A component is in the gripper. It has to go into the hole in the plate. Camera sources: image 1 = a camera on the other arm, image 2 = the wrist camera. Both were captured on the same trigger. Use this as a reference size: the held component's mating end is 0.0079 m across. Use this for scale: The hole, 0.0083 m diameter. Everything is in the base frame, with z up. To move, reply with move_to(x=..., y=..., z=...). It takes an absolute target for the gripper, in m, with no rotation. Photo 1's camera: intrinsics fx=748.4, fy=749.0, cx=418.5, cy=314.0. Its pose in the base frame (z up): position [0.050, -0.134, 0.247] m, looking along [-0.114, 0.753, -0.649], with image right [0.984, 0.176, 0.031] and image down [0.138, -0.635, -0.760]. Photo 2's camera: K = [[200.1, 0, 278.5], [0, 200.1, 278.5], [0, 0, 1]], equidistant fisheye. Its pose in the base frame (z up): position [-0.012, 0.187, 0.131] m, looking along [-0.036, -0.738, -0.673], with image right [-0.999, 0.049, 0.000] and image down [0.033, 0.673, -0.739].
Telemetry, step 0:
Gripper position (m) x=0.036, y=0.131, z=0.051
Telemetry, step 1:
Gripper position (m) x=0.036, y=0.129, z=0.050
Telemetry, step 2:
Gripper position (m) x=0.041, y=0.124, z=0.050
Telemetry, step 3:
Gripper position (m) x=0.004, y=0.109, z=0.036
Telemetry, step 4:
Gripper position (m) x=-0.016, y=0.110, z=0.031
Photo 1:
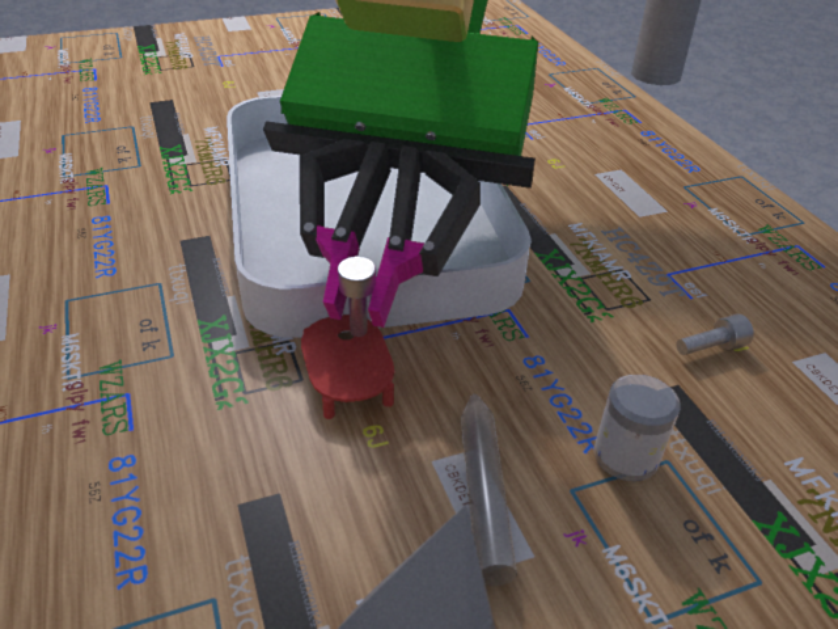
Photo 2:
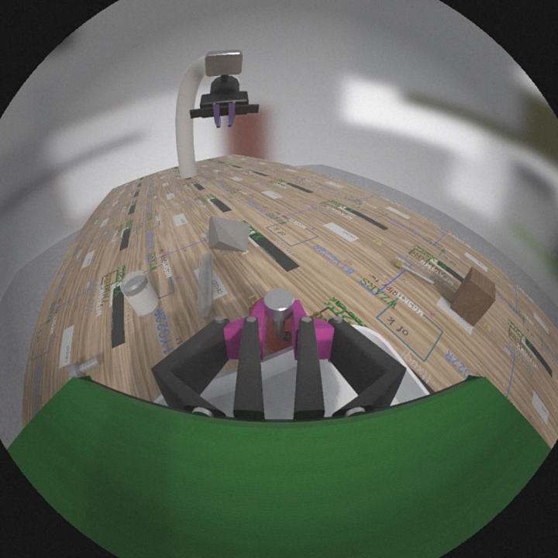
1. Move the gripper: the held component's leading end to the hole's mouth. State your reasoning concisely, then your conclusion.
Now at x=-0.016, y=0.110, z=0.031
Move by x=-0.006, y=0.000, z=-0.003
x: -0.016 - 0.006 = -0.022
y: 0.110 + 0.000 = 0.110
z: 0.031 - 0.003 = 0.028
Answer: move_to(x=-0.022, y=0.110, z=0.028)

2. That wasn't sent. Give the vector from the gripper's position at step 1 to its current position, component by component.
x=-0.052, y=-0.019, z=-0.019

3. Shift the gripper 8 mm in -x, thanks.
move_to(x=-0.024, y=0.110, z=0.031)
